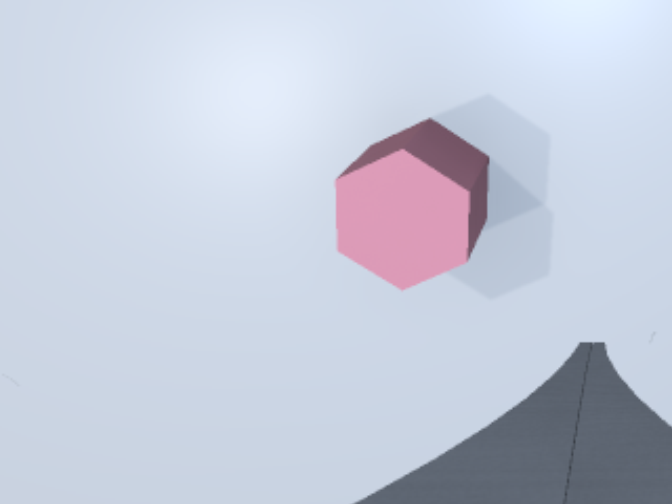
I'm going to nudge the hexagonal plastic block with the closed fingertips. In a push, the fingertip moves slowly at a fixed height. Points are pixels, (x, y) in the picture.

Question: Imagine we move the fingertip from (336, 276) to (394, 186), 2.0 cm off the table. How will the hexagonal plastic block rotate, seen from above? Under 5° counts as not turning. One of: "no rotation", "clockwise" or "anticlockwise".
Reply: clockwise

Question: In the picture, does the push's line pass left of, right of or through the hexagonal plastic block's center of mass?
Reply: Left of it

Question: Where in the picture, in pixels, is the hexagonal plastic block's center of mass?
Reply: (416, 201)

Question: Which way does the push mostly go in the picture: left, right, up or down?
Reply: up
